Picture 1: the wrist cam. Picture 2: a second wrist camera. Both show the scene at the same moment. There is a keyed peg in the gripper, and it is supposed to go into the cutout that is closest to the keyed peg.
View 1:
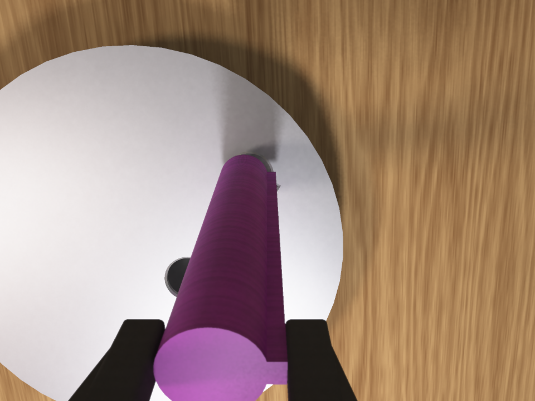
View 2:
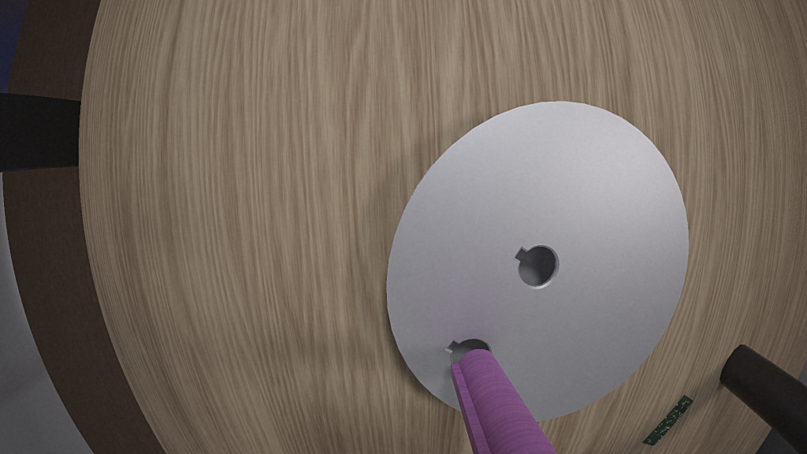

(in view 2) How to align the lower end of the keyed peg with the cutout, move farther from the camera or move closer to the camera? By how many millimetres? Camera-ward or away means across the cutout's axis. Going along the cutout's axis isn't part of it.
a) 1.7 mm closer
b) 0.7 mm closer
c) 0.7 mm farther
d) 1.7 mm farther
a
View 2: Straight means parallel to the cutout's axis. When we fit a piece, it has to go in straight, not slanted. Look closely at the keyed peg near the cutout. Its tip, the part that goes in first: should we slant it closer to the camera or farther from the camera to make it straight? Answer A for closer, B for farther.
A
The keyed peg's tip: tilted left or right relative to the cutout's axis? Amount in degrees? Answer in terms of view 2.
Left, 5°
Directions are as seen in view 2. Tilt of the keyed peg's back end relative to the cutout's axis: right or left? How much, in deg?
Right, 5°
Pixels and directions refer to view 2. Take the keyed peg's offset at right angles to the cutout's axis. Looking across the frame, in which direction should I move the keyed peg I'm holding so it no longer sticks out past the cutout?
To the left.
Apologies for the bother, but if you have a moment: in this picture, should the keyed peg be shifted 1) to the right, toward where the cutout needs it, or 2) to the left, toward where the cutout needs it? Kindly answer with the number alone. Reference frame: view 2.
2
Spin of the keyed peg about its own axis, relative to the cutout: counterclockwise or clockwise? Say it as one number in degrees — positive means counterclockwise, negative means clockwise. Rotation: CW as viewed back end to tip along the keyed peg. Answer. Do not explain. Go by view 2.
31
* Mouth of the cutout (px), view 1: (249, 176)
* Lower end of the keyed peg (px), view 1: (244, 177)
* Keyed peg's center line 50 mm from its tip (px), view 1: (235, 228)
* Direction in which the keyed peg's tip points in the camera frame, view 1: [0.00, -0.38, 0.92]
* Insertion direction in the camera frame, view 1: [-0.03, -0.23, 0.97]
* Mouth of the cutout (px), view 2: (471, 356)
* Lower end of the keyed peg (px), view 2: (477, 367)
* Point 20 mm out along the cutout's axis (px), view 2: (476, 378)
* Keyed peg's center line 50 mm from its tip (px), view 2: (503, 421)
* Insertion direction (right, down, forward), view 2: [0.05, -0.17, 0.98]
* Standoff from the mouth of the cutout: 8.9 mm
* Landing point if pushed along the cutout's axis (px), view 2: (474, 358)
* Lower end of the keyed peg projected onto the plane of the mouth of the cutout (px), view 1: (244, 174)
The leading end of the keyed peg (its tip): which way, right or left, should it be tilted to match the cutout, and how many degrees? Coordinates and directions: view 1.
Left, 2°
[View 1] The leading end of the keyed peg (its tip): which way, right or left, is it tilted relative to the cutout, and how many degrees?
Right, 2°
